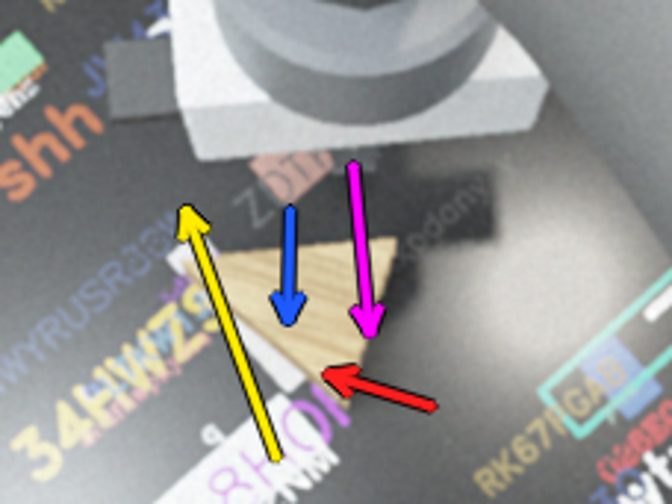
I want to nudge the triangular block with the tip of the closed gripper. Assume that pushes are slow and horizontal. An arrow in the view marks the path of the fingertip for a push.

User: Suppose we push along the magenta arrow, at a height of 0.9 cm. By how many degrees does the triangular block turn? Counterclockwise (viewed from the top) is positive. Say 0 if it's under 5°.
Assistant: -43

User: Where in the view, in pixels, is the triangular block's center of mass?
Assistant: [307, 307]

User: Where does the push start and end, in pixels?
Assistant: From [353, 165] to [369, 332]
